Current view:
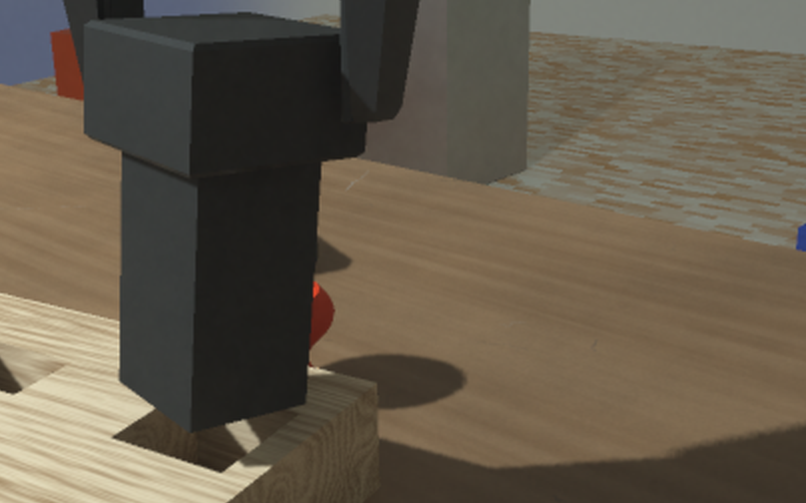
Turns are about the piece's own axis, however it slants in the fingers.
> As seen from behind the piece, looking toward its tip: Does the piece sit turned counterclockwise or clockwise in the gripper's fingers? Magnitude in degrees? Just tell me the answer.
Clockwise, 26 degrees
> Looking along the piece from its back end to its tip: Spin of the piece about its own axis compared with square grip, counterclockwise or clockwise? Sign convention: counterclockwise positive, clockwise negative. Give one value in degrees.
-26
